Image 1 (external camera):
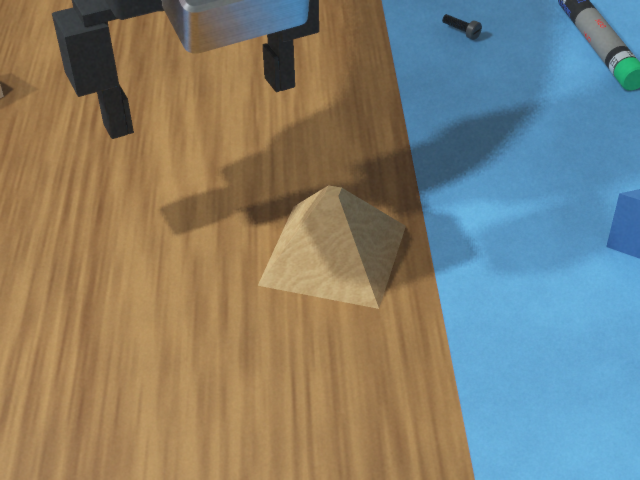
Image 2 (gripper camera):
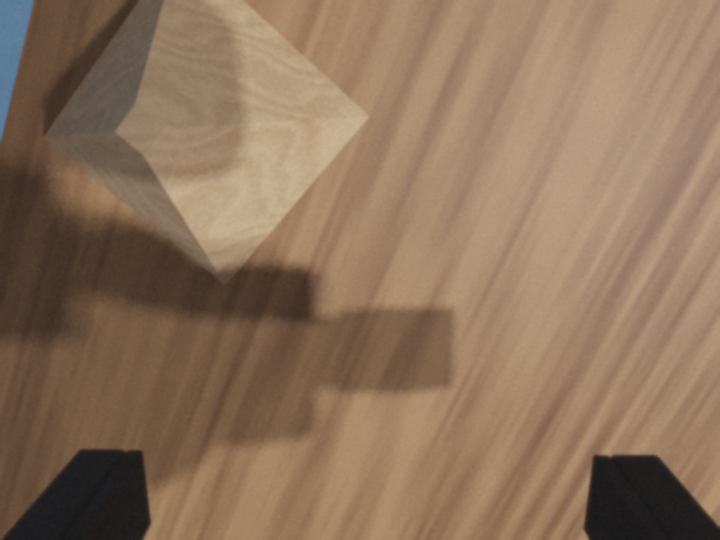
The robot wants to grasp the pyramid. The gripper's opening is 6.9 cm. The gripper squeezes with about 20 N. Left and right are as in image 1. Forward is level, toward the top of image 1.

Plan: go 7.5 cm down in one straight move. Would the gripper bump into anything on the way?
Yes
